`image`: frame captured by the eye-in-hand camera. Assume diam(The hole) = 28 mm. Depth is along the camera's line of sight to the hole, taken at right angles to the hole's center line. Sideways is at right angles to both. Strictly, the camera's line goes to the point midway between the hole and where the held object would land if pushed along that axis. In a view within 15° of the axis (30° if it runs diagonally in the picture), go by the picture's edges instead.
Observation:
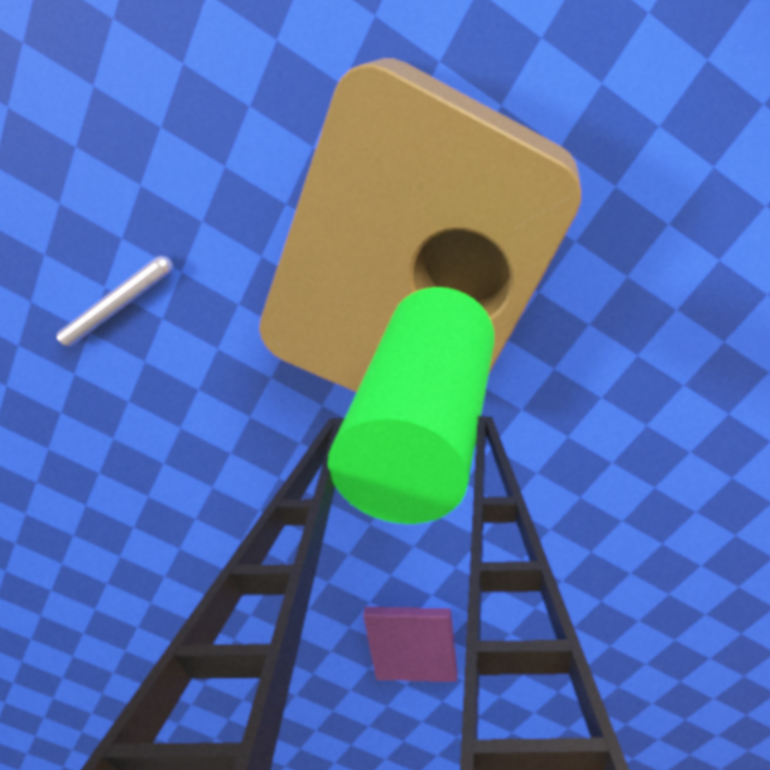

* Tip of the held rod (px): [442, 335]
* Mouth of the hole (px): [461, 279]
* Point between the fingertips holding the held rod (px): [411, 424]
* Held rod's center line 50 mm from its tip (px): [402, 461]
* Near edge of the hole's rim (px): [476, 234]
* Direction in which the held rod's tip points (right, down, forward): [0.07, -0.57, 0.82]
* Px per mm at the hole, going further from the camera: 3.3
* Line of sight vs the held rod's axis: 32°
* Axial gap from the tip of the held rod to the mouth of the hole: 21.5 mm
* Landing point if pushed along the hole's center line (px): [453, 303]
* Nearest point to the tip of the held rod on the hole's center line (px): [451, 309]
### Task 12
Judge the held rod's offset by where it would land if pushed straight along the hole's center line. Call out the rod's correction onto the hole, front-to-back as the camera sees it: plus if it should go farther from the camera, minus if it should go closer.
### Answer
-7.9 mm
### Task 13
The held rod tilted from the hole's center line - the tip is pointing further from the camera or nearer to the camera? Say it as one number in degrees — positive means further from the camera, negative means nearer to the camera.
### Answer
-5
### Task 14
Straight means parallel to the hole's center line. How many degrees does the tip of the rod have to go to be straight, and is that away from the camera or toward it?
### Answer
5°, away from the camera
